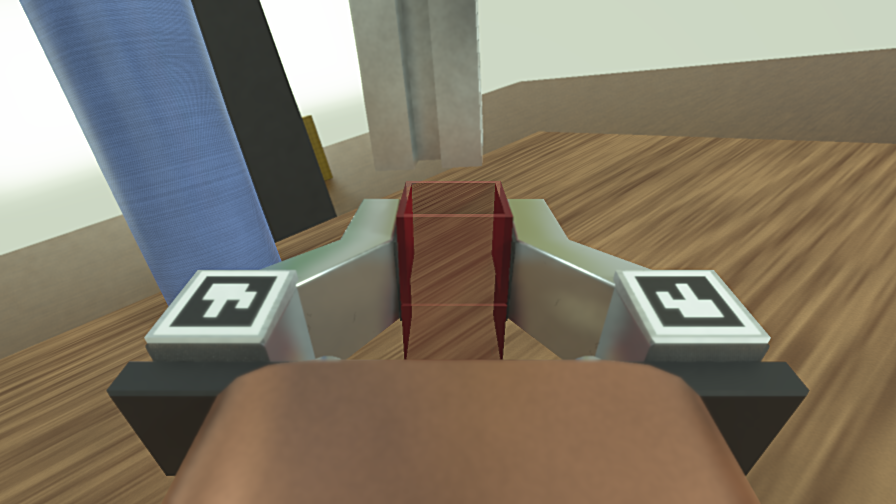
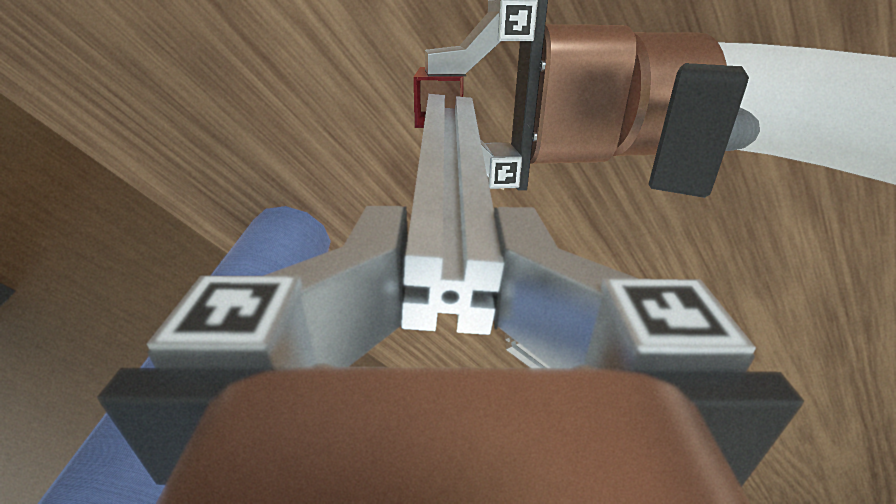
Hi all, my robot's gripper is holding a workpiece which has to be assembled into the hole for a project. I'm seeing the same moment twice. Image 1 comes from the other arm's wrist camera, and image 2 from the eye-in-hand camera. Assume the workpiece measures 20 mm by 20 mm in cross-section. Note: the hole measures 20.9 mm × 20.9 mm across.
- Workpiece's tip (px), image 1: [433, 153]
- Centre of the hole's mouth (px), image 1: [453, 196]
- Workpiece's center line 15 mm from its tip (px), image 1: [426, 75]
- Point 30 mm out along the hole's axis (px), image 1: [454, 52]
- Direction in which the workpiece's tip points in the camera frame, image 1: [0.08, 0.88, 0.47]
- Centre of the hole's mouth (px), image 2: [438, 103]
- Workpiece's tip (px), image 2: [448, 117]
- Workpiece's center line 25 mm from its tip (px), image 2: [448, 135]
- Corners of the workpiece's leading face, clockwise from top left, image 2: [428, 93], [472, 97], [467, 140], [425, 136]
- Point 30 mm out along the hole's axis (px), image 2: [435, 116]
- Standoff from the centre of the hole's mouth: 11.2 mm
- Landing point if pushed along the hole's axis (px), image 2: [448, 112]
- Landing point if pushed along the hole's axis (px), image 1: [434, 204]
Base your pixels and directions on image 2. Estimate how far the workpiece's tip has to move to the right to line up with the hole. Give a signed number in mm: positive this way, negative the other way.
-5.1
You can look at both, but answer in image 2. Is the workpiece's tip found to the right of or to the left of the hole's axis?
Right
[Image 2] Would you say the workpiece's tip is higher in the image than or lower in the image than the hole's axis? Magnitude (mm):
4.3 mm lower
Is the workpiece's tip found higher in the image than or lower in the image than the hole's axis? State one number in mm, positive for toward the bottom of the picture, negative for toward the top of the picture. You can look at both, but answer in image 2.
4.3
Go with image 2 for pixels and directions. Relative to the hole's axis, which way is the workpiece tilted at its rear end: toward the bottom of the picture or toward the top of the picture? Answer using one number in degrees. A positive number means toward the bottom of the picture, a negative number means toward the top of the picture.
4
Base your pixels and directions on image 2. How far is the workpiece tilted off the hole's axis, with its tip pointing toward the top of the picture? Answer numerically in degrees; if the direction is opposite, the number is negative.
4
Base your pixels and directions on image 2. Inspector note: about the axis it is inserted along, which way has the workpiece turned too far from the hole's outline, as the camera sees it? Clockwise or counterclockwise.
clockwise
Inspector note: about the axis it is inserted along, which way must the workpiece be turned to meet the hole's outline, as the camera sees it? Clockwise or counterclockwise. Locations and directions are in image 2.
counterclockwise
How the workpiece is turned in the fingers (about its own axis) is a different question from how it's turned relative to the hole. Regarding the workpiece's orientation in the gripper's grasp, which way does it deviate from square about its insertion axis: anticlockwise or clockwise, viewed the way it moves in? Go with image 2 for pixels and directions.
Clockwise
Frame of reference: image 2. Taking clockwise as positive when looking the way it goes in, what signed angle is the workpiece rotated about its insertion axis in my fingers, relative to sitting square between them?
5°
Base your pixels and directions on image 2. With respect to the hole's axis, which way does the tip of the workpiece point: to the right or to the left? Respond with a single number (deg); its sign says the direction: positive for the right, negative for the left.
-1
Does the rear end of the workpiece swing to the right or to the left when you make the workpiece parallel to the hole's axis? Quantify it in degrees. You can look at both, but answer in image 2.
1° left
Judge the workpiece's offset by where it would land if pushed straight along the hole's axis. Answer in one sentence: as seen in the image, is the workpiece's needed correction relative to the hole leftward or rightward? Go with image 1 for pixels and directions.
Its needed correction is rightward.
